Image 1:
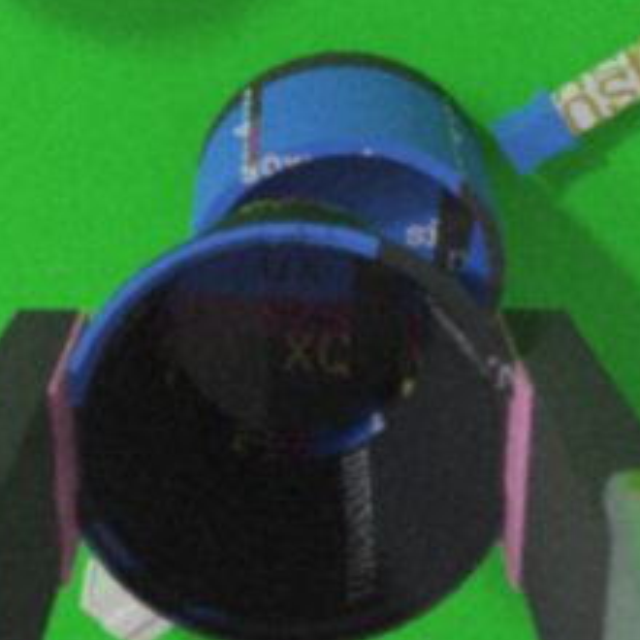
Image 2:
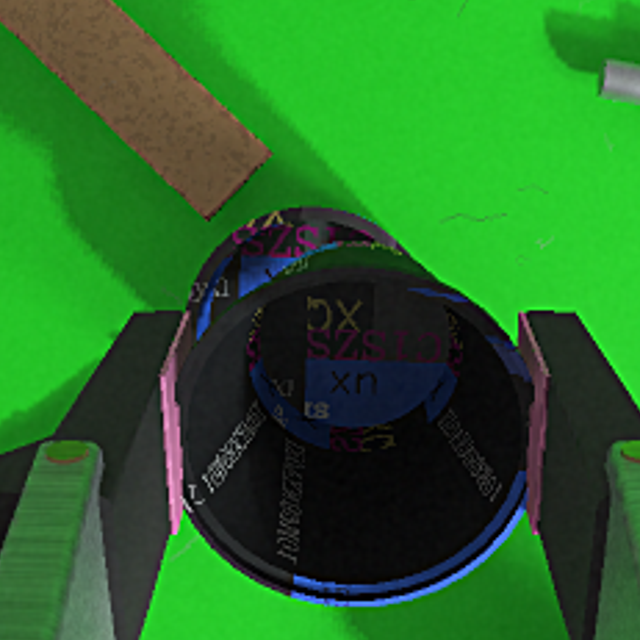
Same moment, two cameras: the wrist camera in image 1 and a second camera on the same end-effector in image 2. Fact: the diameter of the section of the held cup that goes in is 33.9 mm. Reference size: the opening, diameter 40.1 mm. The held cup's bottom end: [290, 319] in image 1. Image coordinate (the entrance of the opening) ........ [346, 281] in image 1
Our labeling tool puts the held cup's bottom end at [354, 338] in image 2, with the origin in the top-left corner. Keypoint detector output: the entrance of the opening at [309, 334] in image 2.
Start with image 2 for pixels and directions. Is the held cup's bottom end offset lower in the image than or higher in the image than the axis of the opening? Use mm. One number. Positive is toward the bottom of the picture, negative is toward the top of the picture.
-0.3
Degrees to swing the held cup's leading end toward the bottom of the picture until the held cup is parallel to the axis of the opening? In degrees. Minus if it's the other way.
+14
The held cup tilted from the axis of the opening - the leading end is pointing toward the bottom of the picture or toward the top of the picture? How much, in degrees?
up, 14°
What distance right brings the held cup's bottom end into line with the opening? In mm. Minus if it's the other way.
-7.9
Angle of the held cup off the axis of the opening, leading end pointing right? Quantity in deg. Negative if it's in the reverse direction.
0
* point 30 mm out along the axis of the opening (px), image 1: [355, 412]
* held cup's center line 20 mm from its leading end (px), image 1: [290, 375]
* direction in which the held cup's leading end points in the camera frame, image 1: [0.00, -0.36, 0.93]
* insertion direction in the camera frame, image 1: [-0.01, -0.58, 0.82]
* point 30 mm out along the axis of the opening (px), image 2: [301, 355]
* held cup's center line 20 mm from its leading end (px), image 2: [354, 385]
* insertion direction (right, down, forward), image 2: [0.01, -0.11, 0.99]
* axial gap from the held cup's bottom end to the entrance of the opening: 9.2 mm
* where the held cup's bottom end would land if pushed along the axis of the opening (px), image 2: [354, 332]
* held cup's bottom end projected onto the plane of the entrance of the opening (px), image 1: [290, 283]
